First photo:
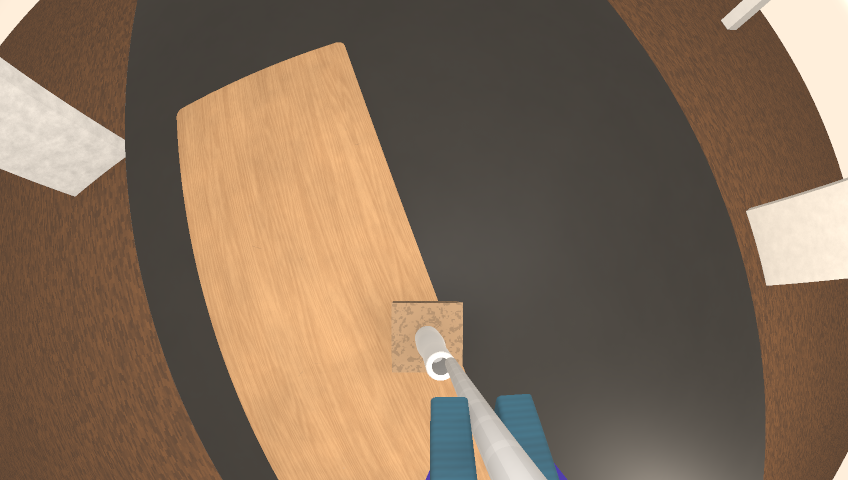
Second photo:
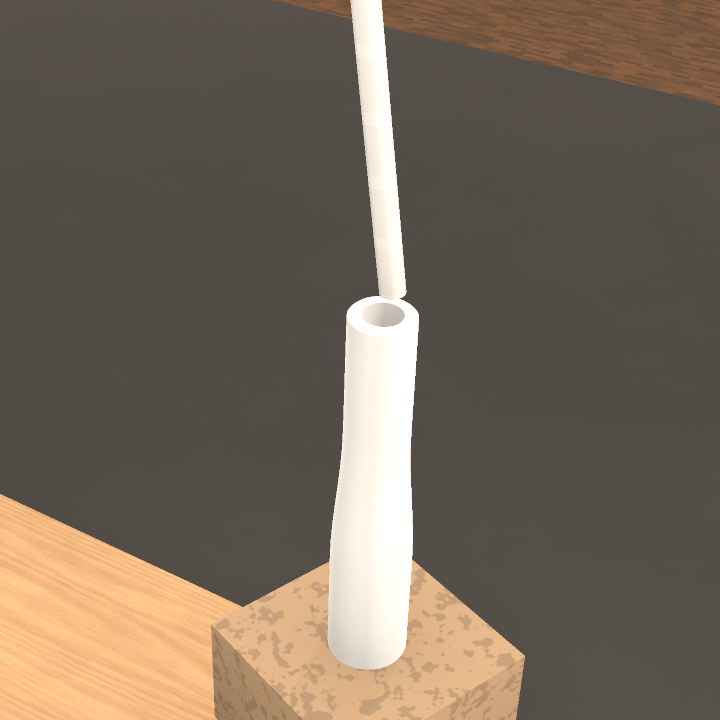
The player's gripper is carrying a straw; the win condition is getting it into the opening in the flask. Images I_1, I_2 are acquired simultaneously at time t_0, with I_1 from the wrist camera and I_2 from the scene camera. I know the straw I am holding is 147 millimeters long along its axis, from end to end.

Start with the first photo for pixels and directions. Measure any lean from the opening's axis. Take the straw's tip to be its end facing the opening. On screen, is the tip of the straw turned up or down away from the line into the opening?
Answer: down
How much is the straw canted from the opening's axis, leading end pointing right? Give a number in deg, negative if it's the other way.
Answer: 4
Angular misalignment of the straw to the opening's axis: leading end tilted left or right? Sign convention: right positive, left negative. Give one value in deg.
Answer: 4
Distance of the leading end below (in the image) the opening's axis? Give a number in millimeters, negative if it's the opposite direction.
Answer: -2.3
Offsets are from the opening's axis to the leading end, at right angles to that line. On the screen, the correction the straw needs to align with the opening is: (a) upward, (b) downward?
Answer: (b) downward
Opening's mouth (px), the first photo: [441, 366]
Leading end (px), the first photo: [450, 362]
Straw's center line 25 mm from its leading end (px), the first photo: [454, 369]
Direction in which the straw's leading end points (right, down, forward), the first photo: [0.01, 0.25, 0.97]
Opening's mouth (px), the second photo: [382, 314]
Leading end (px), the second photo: [392, 292]
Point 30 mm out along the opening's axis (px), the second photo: [389, 187]
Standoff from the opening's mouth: 2.5 mm
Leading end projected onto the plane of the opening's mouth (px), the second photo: [392, 302]
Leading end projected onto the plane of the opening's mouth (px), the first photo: [450, 361]
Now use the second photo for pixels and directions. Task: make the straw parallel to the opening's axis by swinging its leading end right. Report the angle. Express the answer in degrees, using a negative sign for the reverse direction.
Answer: -7
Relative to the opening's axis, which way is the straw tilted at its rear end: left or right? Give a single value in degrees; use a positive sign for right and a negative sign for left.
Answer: -7
